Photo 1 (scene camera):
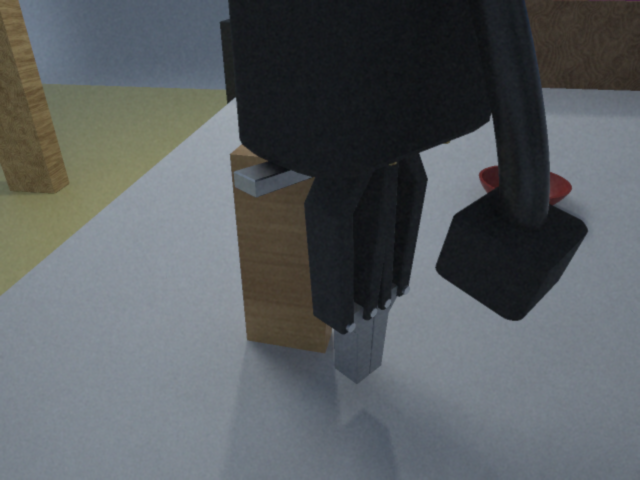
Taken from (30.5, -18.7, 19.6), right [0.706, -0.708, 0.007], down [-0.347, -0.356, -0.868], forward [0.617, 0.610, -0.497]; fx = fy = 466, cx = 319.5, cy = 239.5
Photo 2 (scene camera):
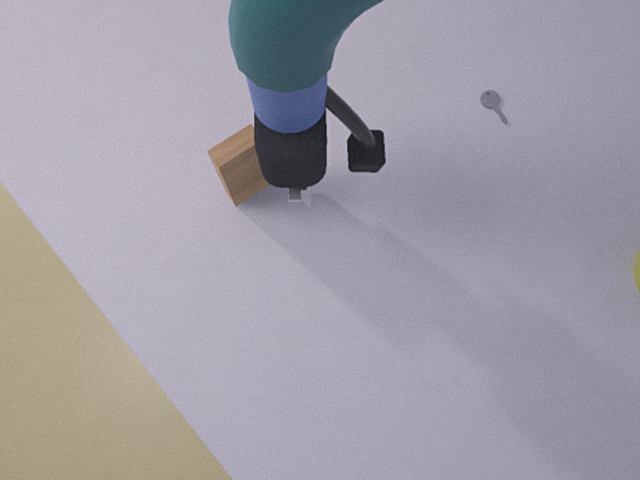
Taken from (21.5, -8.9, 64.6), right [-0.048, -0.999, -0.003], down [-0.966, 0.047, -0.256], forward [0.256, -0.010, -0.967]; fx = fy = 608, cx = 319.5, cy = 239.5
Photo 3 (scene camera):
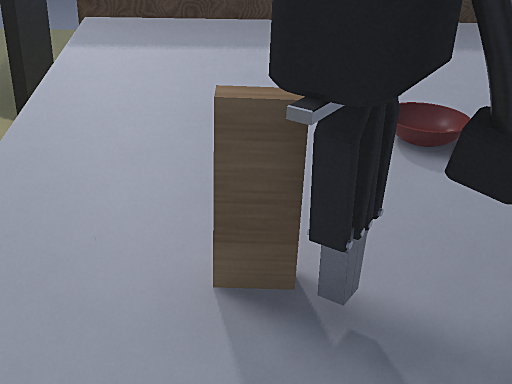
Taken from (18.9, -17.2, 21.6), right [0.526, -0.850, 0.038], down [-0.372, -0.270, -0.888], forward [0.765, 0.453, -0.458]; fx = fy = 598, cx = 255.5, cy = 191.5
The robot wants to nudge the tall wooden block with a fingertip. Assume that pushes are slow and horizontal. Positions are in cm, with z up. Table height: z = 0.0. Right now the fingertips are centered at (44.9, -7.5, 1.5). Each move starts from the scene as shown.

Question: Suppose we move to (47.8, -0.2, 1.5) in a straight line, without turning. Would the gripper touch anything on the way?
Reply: Yes.

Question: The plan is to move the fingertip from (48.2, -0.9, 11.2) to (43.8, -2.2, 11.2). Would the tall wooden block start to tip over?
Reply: Yes
